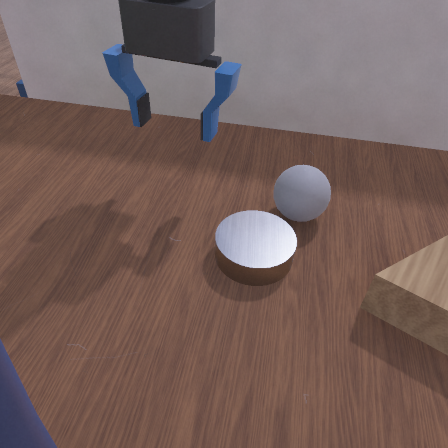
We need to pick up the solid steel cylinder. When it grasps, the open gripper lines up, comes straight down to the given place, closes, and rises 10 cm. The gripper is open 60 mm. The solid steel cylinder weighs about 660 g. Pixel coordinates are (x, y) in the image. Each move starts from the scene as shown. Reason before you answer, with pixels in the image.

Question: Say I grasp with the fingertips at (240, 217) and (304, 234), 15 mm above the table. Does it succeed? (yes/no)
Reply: Way in: a finger hits the solid steel cylinder at (235, 217).
Answer: no

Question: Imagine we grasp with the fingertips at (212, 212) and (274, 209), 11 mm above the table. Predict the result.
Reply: Way in: a finger hits the ball at (286, 175).
Answer: A finger hits the ball on the way in.
